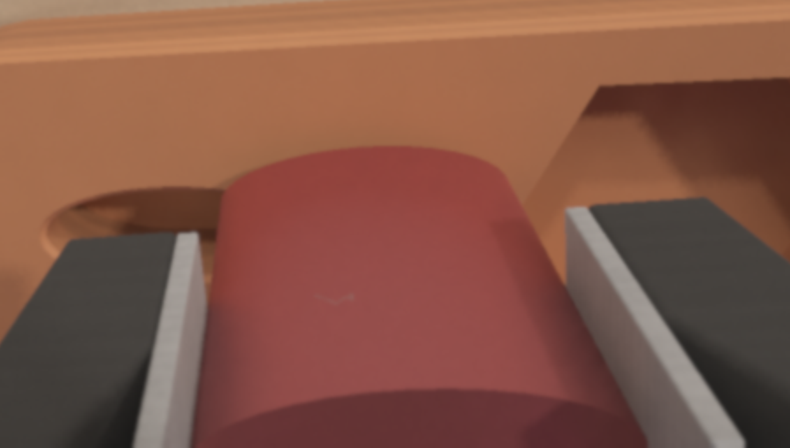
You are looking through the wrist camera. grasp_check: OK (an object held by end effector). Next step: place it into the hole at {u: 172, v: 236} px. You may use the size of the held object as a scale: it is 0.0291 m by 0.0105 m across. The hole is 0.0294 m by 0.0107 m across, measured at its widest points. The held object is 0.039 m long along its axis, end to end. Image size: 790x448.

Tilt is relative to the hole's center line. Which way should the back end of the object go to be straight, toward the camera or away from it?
Away from the camera, by 3°.
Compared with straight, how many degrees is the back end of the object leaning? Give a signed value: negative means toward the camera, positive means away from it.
-3°
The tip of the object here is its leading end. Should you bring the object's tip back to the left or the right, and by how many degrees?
The right, 5°
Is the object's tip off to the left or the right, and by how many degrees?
The left, 5°
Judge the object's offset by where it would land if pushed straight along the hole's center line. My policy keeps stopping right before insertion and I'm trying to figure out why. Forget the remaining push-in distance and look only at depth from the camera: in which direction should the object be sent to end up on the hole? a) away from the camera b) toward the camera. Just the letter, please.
a
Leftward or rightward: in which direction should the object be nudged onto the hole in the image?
Leftward
